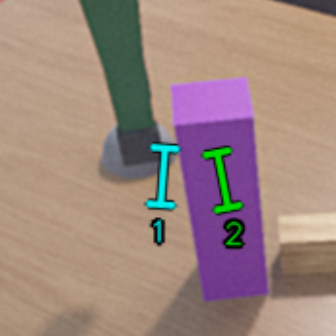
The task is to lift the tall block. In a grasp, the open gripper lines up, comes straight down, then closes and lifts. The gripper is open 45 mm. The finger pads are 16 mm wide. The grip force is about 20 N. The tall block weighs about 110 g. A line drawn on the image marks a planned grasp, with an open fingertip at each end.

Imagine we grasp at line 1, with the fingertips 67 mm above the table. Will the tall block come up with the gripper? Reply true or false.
false
